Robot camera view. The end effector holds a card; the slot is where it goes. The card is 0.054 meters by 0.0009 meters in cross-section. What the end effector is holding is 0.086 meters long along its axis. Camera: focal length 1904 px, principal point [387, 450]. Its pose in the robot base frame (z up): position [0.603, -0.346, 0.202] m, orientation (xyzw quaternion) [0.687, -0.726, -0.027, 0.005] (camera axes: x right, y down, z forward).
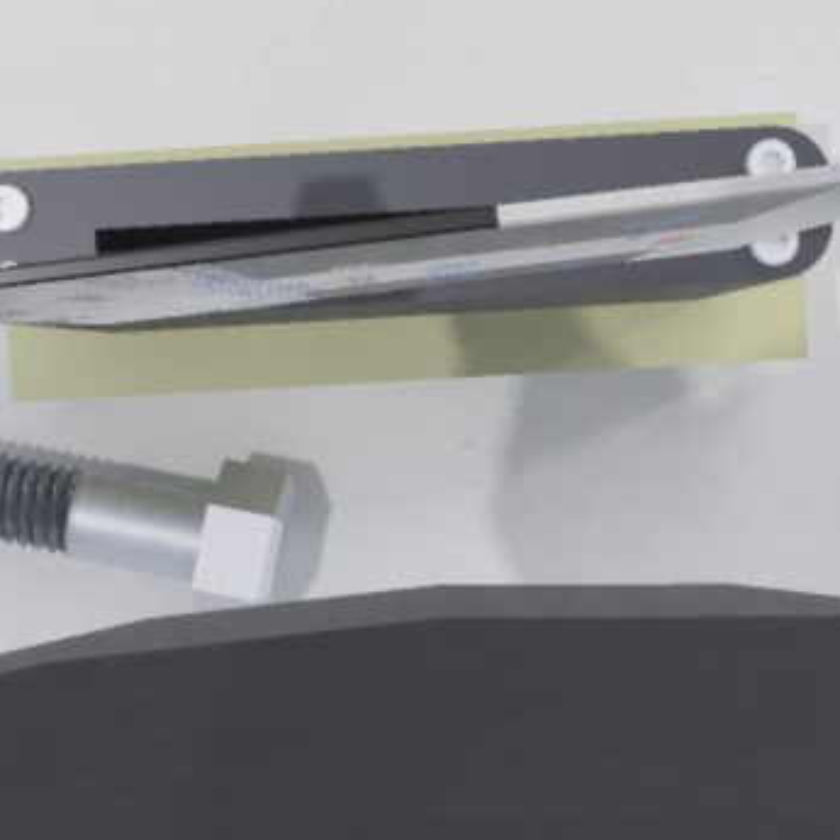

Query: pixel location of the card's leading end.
[419, 281]
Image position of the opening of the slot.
[404, 226]
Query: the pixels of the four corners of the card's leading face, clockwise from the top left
[124, 311], [715, 240], [716, 250], [125, 322]
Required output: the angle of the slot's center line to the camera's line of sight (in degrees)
4.2
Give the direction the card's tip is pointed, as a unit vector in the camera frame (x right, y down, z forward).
[0.02, -0.06, 1.00]
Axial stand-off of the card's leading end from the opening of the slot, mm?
Hard to tell from nearly end-on: roughly 0 to 16 mm. A side view would settle it.
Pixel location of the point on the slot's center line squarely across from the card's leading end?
[402, 220]
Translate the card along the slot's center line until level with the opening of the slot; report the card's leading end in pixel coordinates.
[420, 284]
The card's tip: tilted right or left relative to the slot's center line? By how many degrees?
0.6° left
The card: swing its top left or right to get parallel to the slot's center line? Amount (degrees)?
0.6° left
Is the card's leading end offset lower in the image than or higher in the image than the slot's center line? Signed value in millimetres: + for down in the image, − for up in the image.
5
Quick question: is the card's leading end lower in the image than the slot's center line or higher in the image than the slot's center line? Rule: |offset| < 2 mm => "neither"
lower
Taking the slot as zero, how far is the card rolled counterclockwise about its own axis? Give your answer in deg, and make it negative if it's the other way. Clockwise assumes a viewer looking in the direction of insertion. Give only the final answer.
3.6
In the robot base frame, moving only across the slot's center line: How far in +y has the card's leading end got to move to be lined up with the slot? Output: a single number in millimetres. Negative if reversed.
1
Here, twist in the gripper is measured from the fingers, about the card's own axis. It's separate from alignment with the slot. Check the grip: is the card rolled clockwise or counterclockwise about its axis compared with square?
counterclockwise
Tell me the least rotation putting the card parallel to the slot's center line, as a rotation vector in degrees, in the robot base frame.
[-1, 1, 0]
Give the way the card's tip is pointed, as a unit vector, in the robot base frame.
[0.02, 0.01, -1.00]
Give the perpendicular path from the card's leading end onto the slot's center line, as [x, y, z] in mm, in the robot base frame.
[5.3, 1.1, 0.0]
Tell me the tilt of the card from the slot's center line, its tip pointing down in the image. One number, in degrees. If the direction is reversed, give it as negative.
-0.9
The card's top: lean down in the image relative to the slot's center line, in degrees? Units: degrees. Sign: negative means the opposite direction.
0.9
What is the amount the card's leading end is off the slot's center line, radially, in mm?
5
